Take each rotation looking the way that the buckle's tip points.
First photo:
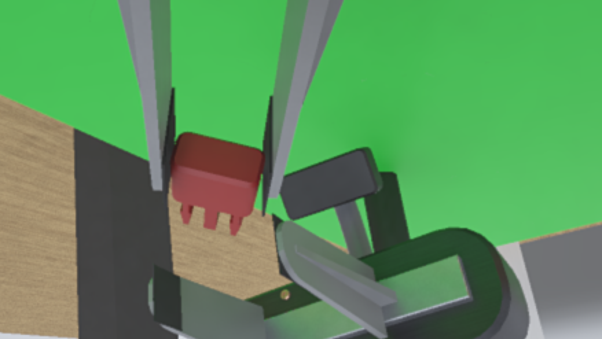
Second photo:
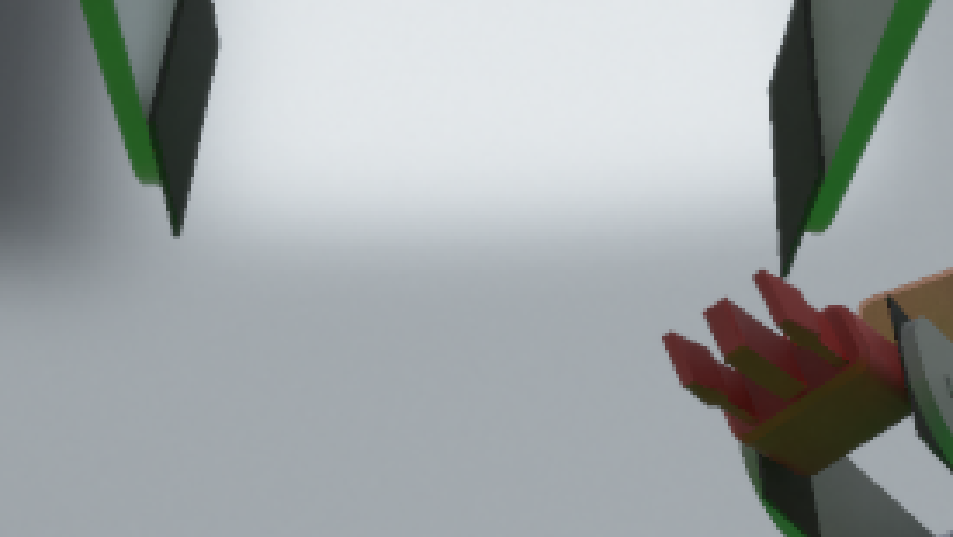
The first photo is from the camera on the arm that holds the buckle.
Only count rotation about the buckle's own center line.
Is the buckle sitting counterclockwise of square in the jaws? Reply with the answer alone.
No
